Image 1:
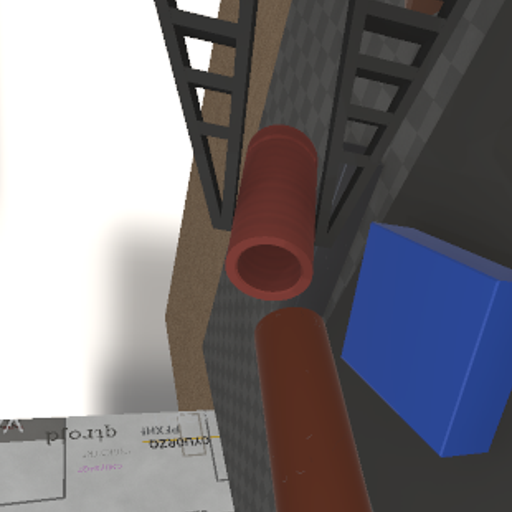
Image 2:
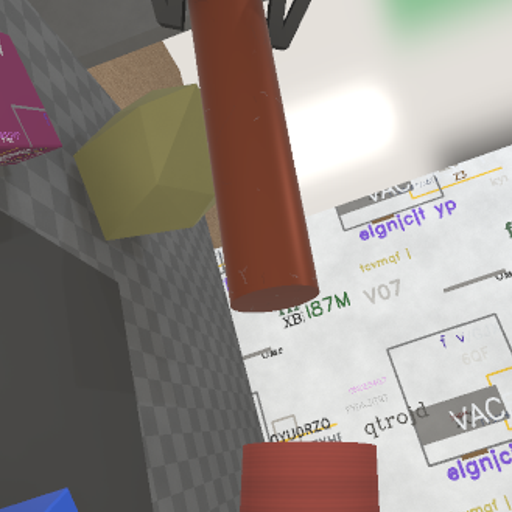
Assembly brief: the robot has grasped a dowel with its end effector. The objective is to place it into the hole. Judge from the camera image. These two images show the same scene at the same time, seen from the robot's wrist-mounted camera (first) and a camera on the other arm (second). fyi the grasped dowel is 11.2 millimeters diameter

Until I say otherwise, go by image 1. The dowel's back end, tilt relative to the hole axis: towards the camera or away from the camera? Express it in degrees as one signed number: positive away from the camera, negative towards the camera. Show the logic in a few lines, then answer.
If it were straight, the dowel would be seen about 51° from end-on
It's seen about 47° from end-on
Its back end leans 51 - 47 = 4° towards the camera, so its leading end points away from the camera
So: -4

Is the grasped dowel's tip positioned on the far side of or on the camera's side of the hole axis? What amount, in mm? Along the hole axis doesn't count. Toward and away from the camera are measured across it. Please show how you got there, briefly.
Image 1: leading end at (290, 333), hole at (269, 270)
Image 2: leading end at (275, 299), hole at (309, 446)
Let g be the gap along the axis, d the offset away from image 1's camera, and s the offset to the right in image 1
s ≈ 4.4 mm
In image 1 it looks 9.0 mm out along the axis: 0.69 g + 0.72 d - 0.02 s = 9.0
In image 2 it looks 17.2 mm out along the axis: 1.0 g - 0.06 d = 17.2
Solving: g = 17.0 mm, d = -3.7 mm
So: Camera's side, 3.7 mm

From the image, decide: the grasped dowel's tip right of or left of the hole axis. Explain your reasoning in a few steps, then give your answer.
Leading end at (290, 333), hole at (269, 270)
Gap along the axis ≈ 17.0 mm
Pushed straight in, it lands at (295, 258)
Its miss has a component of 25.2 px right
Scale that way ≈ 5.71 px/mm
Offset = 25.2 / 5.71 = 4.4 mm
So: Right

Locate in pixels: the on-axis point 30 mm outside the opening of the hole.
(252, 415)

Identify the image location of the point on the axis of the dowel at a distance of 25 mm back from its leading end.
(317, 477)

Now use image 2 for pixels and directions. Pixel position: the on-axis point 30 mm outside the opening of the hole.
(309, 223)

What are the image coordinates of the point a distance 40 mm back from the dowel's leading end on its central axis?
(232, 41)

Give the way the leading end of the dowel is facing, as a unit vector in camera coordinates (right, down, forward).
[0.18, 0.94, -0.28]

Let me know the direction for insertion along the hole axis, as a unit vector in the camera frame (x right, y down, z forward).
[0.00, 0.93, -0.38]

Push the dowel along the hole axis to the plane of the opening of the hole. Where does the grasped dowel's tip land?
(271, 443)

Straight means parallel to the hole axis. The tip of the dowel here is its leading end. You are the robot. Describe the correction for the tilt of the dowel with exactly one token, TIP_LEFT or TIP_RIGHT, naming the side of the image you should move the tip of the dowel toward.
TIP_LEFT

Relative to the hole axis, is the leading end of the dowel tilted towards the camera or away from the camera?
Away
